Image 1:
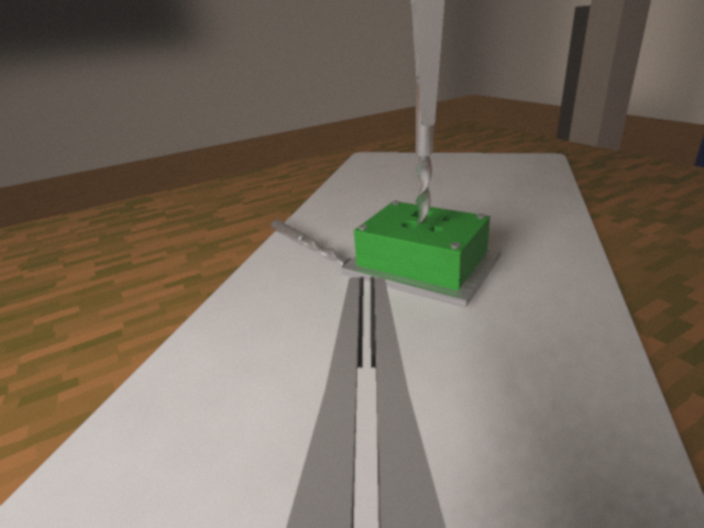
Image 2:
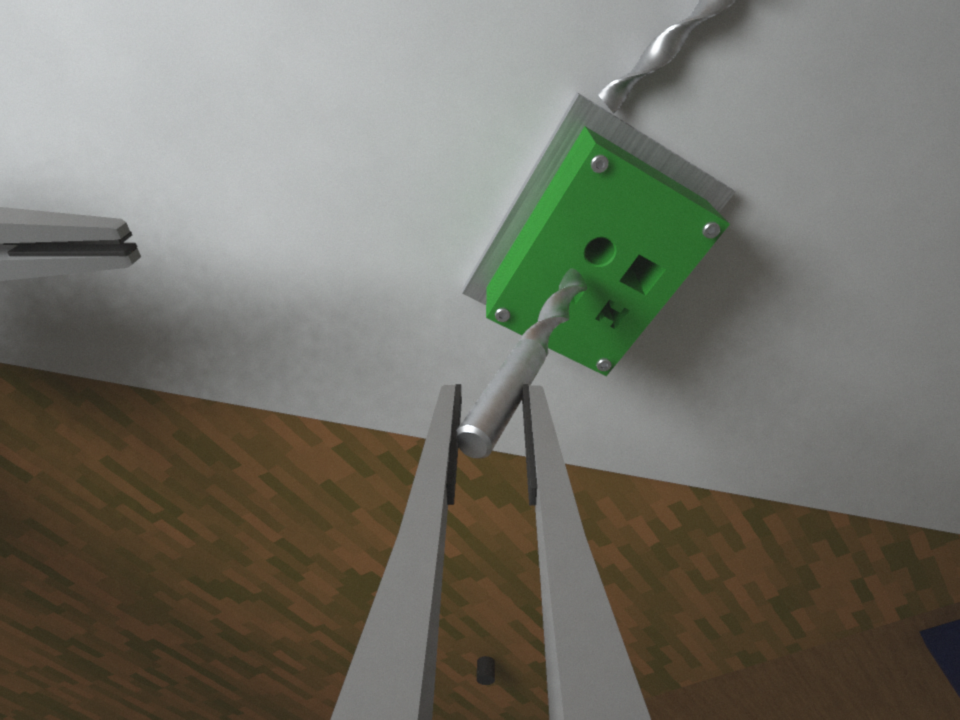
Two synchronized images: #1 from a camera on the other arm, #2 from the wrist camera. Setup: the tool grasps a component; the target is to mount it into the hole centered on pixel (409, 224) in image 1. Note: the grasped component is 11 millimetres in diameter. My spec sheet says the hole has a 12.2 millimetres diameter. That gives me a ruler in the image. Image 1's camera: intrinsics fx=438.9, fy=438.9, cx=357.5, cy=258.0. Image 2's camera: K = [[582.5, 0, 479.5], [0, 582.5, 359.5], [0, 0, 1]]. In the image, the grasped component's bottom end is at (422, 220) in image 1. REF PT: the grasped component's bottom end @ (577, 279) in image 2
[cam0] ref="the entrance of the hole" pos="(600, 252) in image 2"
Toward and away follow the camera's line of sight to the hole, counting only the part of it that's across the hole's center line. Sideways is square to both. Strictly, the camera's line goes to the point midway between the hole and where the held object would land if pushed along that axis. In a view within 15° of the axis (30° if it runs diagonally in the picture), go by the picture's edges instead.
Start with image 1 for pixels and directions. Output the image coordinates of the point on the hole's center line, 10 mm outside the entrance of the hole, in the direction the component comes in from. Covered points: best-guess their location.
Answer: (409, 212)

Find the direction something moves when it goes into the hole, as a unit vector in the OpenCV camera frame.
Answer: [0.07, 0.87, 0.48]

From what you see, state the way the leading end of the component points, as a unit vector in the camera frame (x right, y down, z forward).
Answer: [0.10, 0.64, 0.76]

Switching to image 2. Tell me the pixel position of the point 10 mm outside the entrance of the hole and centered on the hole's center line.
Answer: (603, 261)

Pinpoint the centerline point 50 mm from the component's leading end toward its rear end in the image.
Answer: (542, 334)

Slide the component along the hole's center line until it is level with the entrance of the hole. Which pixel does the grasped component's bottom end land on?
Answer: (575, 272)

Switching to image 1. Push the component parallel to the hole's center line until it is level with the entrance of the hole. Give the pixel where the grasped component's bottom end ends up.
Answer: (422, 229)

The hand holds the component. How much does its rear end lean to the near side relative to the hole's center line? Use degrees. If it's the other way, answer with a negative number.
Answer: 21

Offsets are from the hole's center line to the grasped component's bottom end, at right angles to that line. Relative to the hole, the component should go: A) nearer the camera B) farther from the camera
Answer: B

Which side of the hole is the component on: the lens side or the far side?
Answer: the lens side

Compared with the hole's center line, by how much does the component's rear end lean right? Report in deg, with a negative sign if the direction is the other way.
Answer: 1

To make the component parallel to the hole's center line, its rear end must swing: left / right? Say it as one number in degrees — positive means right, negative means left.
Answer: -1

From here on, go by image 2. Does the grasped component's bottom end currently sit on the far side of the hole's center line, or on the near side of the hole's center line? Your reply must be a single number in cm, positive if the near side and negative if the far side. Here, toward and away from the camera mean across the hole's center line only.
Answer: -0.51

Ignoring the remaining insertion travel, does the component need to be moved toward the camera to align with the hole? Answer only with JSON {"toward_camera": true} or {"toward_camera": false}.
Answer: {"toward_camera": true}
